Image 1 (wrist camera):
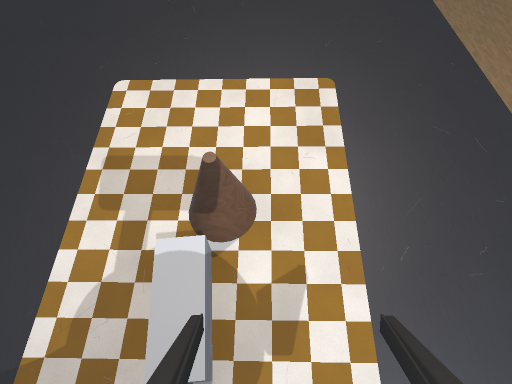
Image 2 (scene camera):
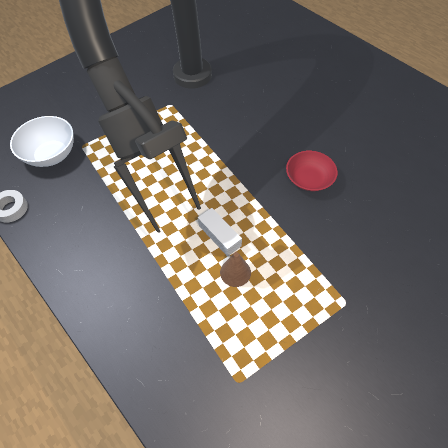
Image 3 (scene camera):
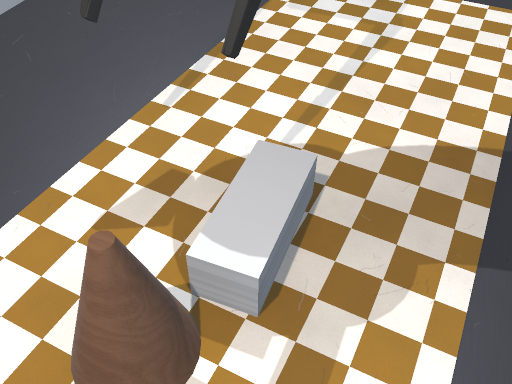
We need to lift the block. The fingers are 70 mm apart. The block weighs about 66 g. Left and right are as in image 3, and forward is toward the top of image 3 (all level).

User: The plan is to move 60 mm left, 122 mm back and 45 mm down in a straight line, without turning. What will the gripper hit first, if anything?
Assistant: The cone
